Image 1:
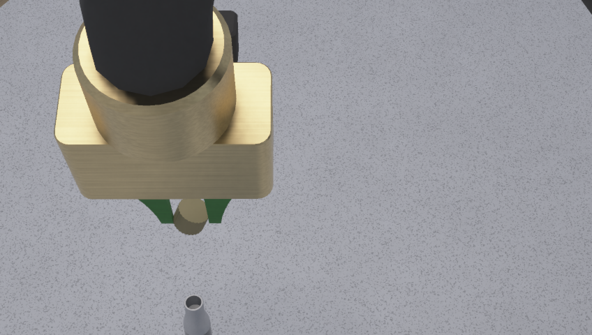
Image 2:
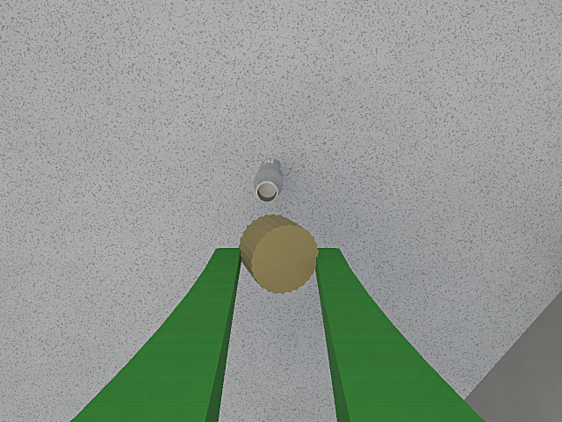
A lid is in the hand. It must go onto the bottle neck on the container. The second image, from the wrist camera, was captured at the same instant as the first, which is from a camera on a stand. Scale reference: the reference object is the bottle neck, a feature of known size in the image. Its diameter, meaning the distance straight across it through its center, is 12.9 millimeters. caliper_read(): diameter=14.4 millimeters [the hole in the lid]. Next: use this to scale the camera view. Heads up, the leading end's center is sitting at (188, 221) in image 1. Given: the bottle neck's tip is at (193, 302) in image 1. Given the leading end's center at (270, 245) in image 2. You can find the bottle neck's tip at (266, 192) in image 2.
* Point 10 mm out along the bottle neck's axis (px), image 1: (192, 294)
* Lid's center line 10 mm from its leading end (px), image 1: (193, 212)
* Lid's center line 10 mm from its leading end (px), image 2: (282, 256)
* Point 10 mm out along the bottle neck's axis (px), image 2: (266, 196)
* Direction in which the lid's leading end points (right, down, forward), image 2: [-0.36, -0.21, 0.91]
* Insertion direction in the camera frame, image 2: [0.00, -0.25, 0.97]
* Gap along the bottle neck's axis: 88 mm
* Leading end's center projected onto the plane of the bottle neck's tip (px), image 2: (274, 189)
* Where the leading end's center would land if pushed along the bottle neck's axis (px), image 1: (199, 300)
